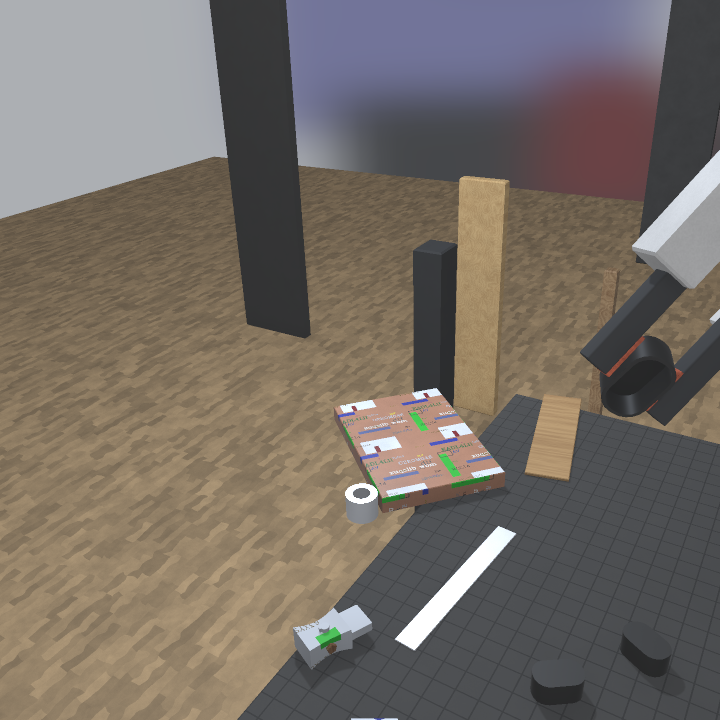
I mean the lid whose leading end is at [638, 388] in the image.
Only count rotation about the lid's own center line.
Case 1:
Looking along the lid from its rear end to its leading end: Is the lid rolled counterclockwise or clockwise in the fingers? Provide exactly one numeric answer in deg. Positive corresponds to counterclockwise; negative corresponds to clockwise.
-8
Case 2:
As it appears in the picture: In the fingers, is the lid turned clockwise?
No
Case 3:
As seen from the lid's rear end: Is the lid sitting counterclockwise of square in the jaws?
No
